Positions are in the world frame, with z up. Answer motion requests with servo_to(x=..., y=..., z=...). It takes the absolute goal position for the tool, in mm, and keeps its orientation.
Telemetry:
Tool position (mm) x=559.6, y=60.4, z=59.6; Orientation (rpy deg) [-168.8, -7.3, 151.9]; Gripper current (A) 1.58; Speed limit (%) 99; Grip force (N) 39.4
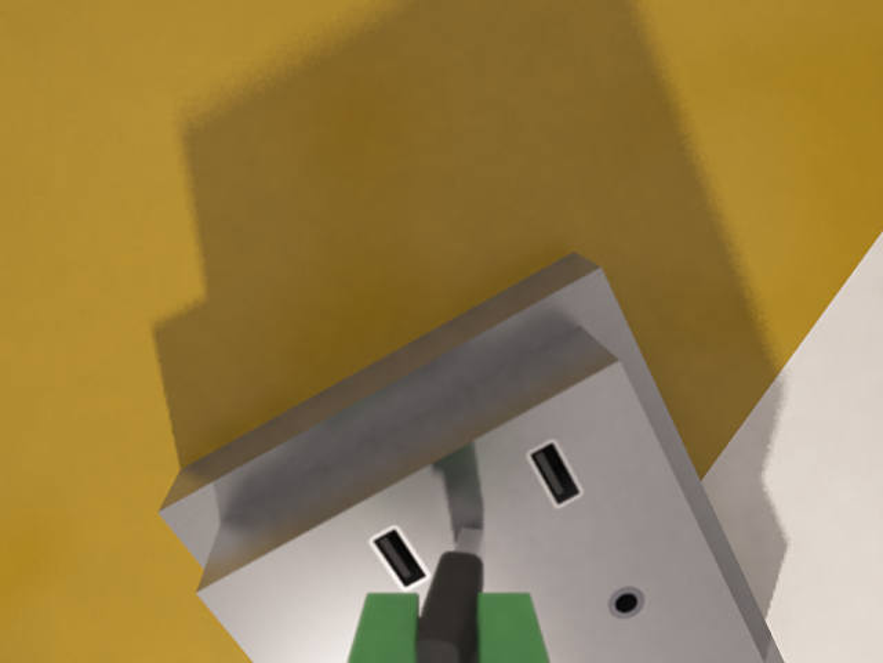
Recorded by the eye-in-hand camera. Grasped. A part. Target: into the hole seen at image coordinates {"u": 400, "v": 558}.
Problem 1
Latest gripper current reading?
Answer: 1.58 A
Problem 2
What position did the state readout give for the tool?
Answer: x=559.6, y=60.4, z=59.6
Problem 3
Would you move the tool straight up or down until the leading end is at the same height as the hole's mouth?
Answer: servo_to(x=559.6, y=60.4, z=58.6)
